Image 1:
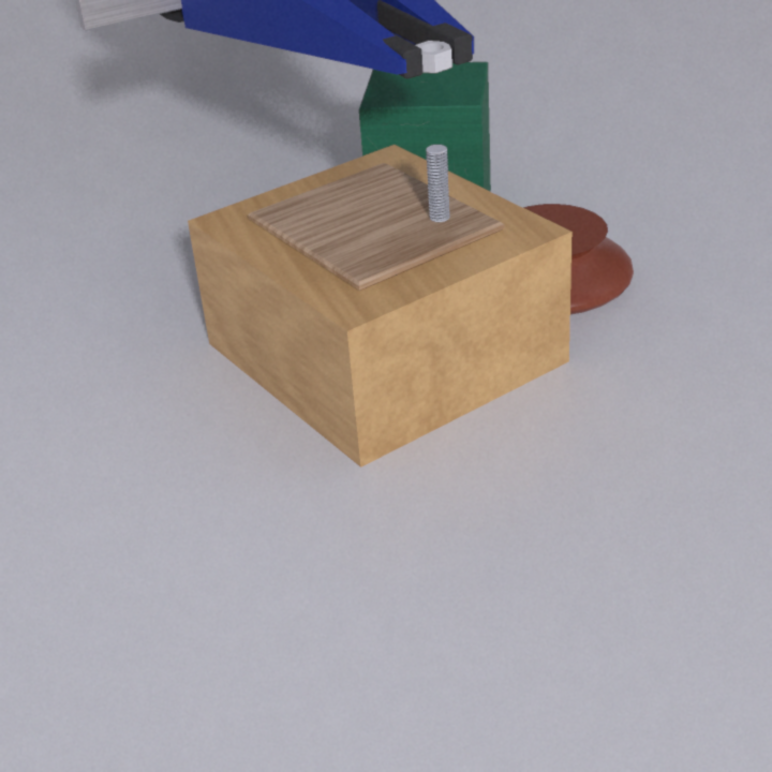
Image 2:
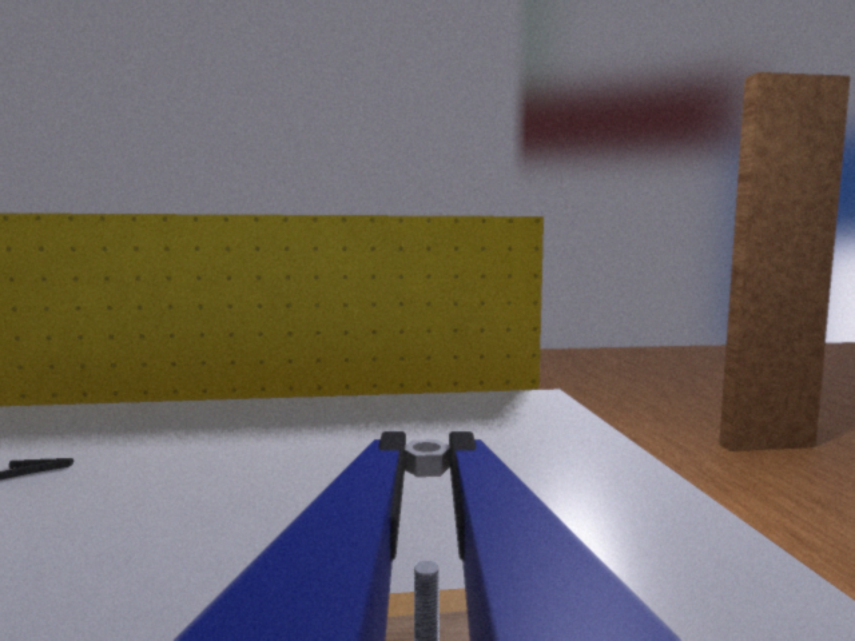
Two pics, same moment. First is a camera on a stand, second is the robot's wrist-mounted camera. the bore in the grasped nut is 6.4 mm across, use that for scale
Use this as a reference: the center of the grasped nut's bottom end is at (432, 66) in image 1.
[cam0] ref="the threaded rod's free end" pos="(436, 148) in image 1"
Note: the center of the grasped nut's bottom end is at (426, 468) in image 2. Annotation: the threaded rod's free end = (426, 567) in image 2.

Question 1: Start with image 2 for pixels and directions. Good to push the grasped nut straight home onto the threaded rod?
Yes. It's lined up and straight, so slide it straight on.
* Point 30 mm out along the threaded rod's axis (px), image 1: (431, 43)
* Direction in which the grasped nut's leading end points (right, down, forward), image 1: [0.07, 0.82, 0.57]
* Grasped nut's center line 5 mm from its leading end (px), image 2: (426, 447)
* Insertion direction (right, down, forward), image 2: [0.00, 0.99, 0.13]
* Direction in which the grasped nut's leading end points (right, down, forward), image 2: [0.00, 0.99, 0.13]
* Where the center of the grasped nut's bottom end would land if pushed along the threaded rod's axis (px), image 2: (426, 567)
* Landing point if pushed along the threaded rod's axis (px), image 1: (436, 148)
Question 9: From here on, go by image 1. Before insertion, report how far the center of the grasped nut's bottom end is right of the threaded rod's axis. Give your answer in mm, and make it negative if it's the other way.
0.0
